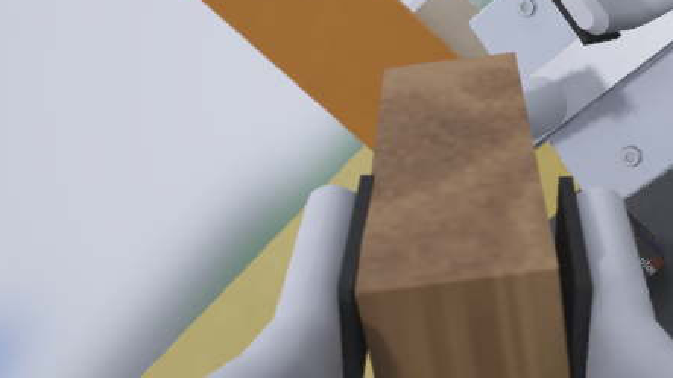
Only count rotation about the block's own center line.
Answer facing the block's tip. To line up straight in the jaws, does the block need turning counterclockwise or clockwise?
counterclockwise
